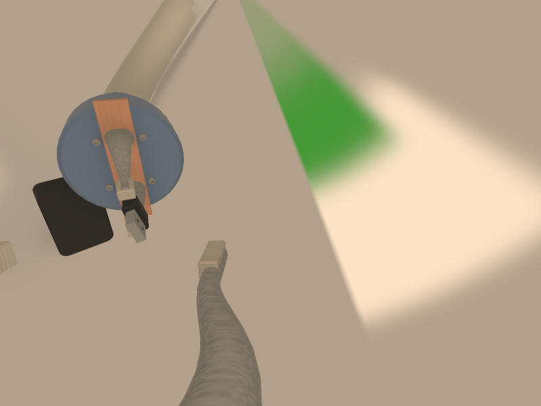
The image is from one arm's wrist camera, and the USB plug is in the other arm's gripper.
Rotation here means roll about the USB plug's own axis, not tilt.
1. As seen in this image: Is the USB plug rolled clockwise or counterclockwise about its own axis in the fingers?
counterclockwise
